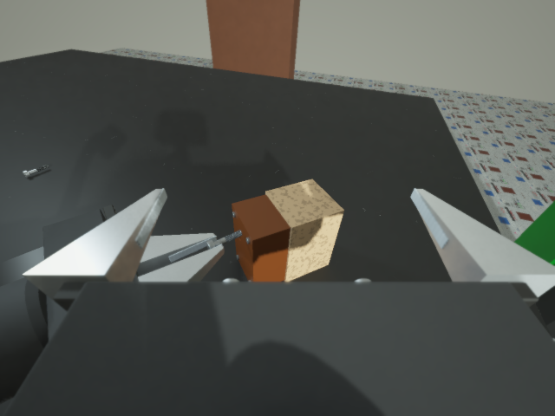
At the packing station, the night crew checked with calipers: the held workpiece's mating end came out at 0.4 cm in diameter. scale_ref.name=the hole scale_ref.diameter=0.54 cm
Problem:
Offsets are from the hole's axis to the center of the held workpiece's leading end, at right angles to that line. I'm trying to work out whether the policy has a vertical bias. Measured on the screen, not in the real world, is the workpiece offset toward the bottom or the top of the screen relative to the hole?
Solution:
Top

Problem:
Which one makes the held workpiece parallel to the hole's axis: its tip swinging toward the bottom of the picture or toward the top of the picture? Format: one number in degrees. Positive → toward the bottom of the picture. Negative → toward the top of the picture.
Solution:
7

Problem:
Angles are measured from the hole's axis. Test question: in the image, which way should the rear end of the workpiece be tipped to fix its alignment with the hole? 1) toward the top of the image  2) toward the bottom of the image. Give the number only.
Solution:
1

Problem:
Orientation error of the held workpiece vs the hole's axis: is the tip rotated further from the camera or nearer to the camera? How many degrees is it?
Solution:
Can't tell exactly from this view: somewhere between 26° nearer and 11° further. A closer look or another angle would help.

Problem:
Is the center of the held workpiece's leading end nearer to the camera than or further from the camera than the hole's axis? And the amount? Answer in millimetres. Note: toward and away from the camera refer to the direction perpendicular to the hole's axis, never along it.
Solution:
Can't tell exactly from this view: probably between 19.0 mm nearer and 4.0 mm nearer. I'd look again from closer, or from another side.
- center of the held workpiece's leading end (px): (240,232)
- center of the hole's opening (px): (239,236)
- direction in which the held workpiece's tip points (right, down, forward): [0.81, -0.36, 0.46]
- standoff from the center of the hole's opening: 1.8 mm
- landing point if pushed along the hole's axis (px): (243,231)
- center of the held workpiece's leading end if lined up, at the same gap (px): (236,237)
